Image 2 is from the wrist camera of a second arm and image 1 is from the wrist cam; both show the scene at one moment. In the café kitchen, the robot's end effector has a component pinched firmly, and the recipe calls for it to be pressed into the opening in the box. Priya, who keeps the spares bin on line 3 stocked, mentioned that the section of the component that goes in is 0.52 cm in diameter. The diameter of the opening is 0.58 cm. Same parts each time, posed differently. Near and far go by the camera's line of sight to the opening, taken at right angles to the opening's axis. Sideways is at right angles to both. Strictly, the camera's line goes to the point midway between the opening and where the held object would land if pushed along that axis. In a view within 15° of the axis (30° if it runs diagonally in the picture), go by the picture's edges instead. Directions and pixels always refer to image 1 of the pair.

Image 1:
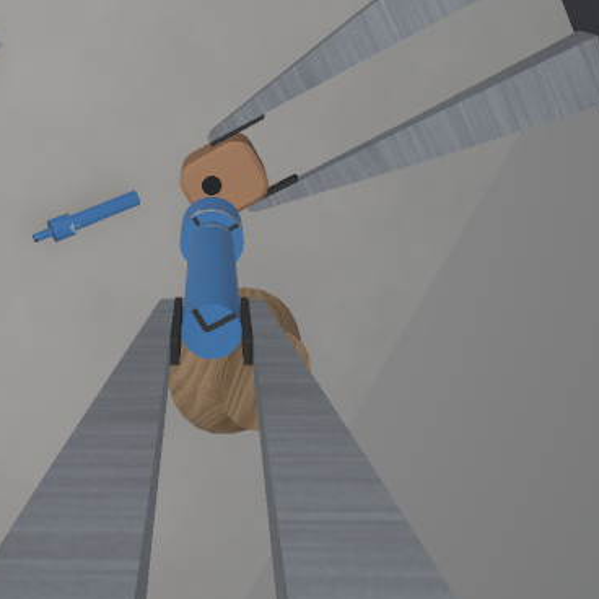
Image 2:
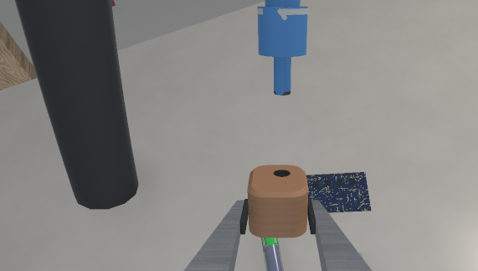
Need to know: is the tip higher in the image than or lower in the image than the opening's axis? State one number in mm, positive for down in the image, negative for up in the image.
0
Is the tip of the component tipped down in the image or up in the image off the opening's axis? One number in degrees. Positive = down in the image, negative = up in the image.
0
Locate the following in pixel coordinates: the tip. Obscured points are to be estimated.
(211, 211)

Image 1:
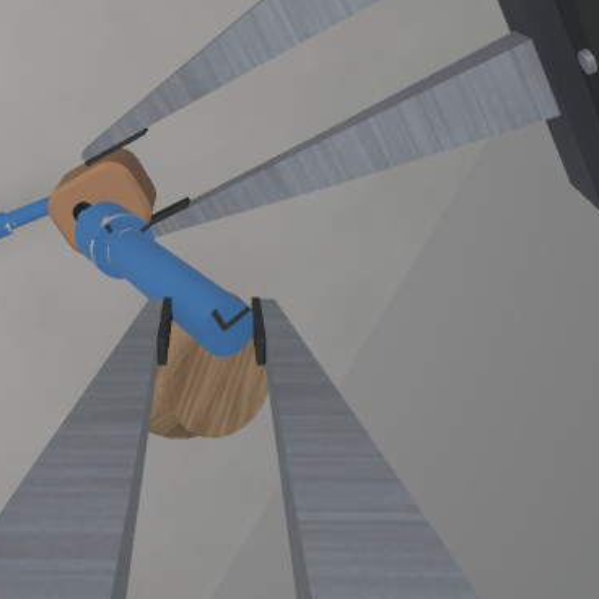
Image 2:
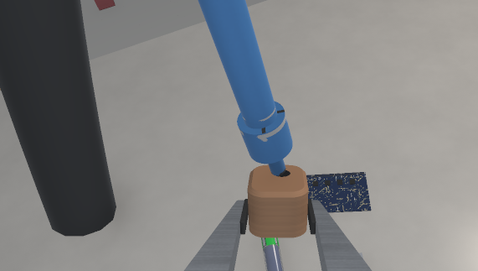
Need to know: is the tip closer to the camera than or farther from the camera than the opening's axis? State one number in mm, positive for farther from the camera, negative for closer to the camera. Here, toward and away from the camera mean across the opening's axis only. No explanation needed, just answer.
0
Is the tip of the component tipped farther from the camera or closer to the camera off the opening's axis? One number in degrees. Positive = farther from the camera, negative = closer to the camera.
+16
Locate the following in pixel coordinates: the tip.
(87, 218)

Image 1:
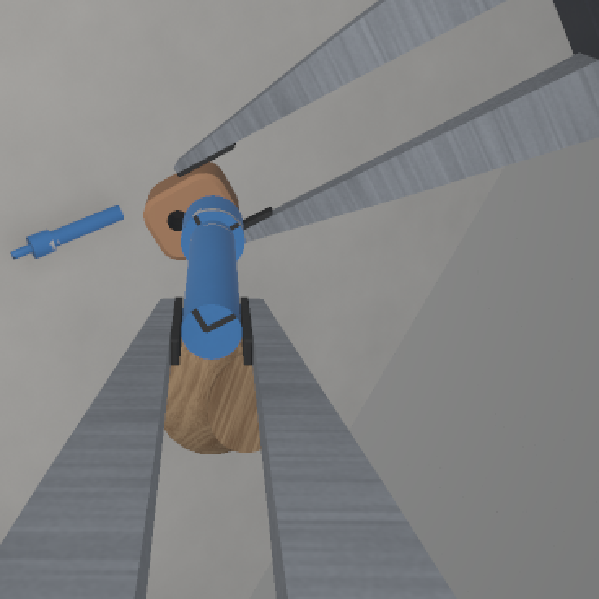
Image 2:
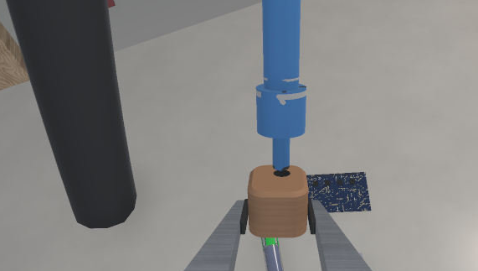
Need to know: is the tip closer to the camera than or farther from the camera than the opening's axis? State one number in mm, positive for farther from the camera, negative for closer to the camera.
-6
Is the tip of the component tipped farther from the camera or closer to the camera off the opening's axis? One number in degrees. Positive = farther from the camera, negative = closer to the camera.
0
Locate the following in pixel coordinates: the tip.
(213, 210)
